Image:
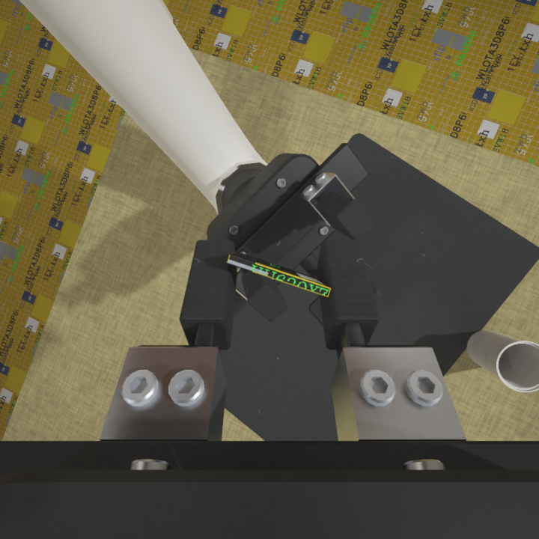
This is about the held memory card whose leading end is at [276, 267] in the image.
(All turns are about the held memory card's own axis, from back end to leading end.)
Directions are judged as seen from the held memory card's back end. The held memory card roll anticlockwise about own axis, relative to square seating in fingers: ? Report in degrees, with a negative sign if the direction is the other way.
-19

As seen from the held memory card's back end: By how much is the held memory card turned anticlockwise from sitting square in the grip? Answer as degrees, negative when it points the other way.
-19

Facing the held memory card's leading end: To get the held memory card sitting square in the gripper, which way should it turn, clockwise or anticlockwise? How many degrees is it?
Clockwise, 19 deg

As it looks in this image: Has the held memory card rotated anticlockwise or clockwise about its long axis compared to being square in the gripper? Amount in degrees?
Clockwise, 19 deg
